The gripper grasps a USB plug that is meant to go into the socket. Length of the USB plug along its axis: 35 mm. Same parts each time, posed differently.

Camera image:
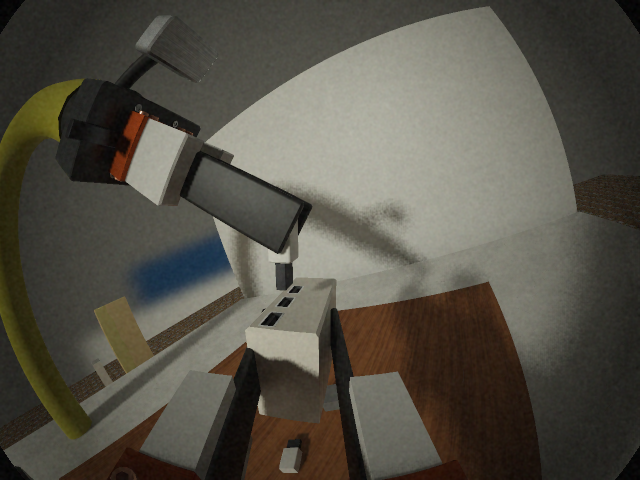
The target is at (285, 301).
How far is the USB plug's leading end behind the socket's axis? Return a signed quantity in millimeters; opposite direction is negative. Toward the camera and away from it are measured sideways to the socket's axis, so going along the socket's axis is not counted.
0
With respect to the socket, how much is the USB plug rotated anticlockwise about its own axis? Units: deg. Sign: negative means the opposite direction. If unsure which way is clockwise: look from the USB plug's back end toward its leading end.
0
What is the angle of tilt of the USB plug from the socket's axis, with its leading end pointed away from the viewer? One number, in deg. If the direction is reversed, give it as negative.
0
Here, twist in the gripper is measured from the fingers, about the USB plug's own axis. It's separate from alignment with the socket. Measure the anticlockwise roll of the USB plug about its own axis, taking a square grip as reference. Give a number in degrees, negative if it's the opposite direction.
0
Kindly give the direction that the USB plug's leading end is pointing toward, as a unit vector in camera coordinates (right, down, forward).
[0.01, 1.00, 0.10]
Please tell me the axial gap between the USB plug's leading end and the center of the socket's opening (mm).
7

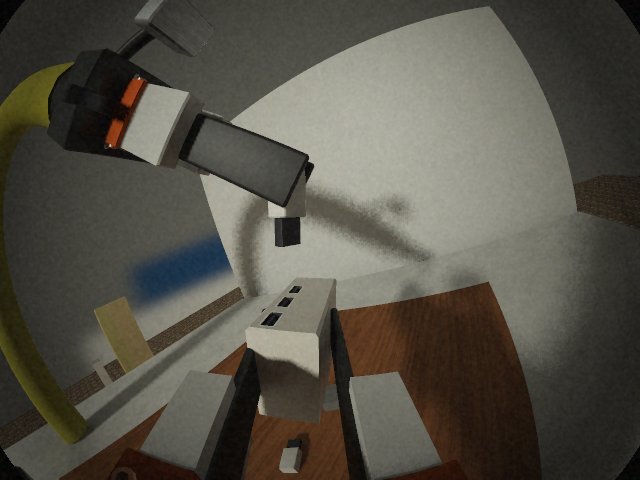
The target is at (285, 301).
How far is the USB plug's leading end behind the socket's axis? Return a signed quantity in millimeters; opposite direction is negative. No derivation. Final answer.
0
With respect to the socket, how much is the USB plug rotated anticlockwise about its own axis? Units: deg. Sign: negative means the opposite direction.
-26
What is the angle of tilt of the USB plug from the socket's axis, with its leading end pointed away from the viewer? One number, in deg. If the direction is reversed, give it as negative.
0
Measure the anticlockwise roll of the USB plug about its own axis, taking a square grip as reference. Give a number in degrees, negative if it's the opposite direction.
-30
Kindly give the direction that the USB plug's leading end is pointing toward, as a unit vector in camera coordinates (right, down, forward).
[0.02, 0.99, 0.11]
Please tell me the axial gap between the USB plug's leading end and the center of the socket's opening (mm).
26

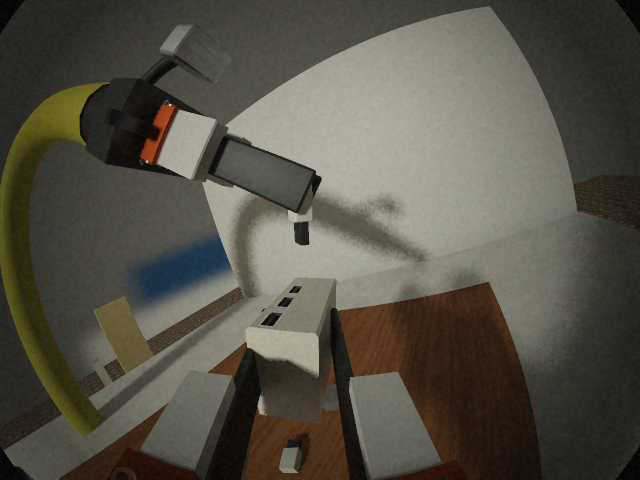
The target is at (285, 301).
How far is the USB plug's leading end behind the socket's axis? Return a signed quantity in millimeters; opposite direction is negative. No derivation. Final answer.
24
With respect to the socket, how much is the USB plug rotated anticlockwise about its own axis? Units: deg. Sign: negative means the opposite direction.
30
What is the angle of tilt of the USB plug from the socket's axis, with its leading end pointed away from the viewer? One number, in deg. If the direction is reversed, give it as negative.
3
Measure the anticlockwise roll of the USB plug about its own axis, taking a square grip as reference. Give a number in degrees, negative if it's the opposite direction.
30
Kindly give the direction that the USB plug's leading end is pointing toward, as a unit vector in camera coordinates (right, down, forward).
[0.05, 0.99, 0.16]
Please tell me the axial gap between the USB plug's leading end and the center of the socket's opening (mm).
24
